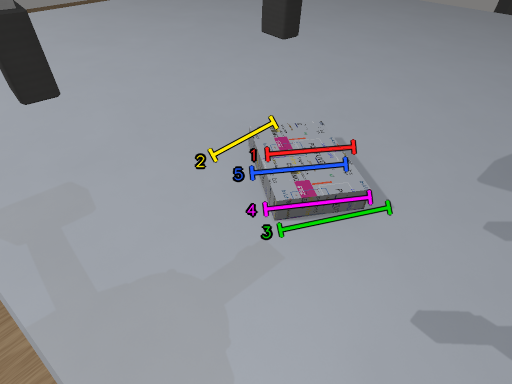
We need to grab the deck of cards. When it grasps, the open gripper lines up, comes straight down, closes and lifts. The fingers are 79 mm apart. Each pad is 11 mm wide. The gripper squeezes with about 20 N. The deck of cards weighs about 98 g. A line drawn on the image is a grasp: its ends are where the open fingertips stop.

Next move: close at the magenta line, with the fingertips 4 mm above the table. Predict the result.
It's held firmly, and lifts cleanly.
